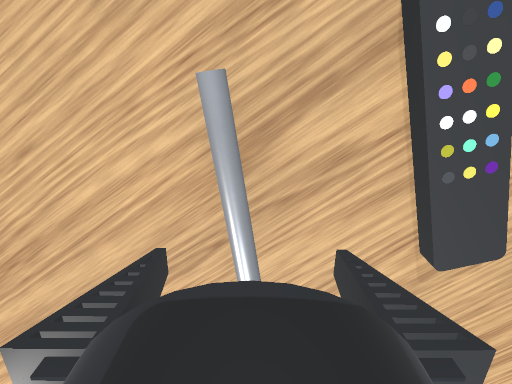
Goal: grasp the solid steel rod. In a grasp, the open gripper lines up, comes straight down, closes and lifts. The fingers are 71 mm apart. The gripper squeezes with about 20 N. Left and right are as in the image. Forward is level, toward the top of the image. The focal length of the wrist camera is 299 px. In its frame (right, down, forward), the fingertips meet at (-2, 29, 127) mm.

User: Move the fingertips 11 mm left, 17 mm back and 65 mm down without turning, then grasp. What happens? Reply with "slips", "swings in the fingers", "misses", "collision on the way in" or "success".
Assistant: success
